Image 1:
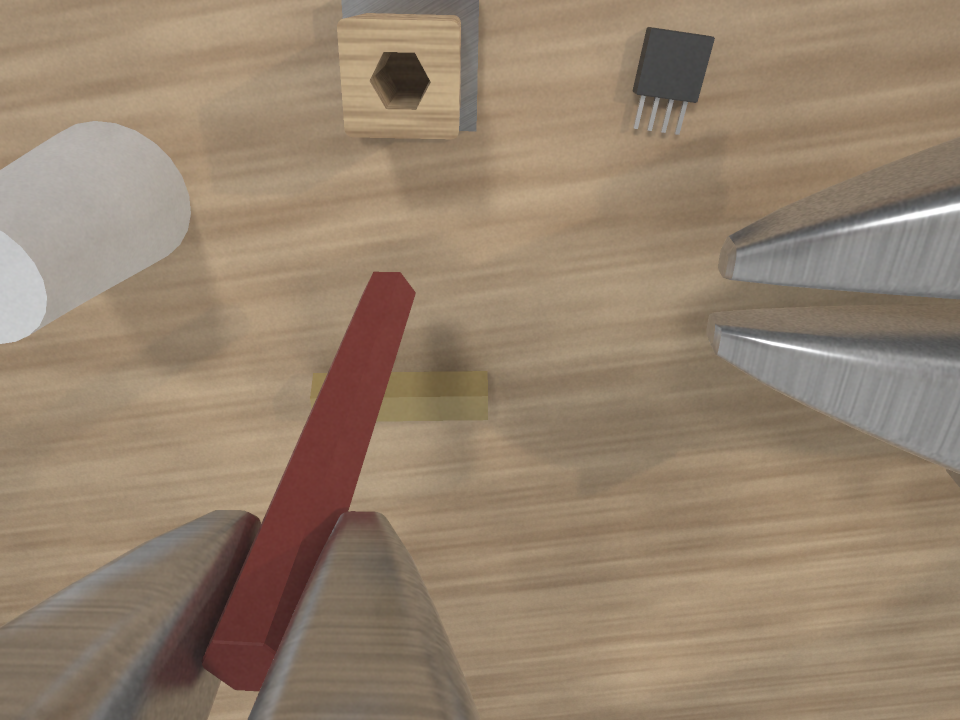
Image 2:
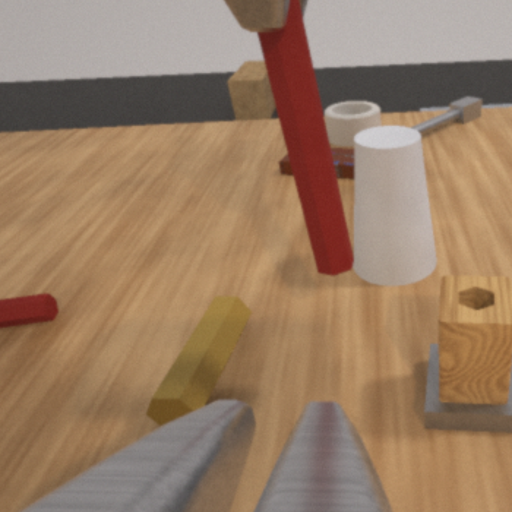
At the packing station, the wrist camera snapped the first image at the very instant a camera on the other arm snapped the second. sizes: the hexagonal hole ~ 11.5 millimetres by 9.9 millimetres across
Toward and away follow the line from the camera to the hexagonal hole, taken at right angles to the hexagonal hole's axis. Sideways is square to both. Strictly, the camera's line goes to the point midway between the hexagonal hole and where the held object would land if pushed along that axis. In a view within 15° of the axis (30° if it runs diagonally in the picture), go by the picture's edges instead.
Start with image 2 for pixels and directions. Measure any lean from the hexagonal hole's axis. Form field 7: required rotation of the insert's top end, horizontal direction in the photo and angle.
Right, 6°
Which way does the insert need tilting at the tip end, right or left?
Left
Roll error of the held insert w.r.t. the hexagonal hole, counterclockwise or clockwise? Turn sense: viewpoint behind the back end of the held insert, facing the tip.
counterclockwise
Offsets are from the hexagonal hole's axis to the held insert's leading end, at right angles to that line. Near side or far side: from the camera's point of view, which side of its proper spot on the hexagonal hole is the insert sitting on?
Far side
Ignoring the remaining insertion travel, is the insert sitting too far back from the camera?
Yes.
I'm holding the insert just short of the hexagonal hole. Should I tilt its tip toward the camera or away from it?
Away from the camera.
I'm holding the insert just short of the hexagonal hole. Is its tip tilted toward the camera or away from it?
Toward the camera.
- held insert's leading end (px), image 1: (389, 291)
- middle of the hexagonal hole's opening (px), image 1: (400, 81)
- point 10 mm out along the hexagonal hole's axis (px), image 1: (395, 88)
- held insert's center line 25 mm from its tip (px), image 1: (363, 362)
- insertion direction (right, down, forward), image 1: [-0.02, -0.49, 0.87]
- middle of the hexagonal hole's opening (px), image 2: (476, 298)
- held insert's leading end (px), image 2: (336, 267)
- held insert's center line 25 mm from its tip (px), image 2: (316, 181)
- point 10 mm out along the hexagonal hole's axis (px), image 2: (477, 268)
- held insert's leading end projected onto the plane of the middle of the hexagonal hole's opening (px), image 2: (339, 288)
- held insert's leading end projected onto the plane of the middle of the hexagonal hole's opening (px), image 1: (393, 278)
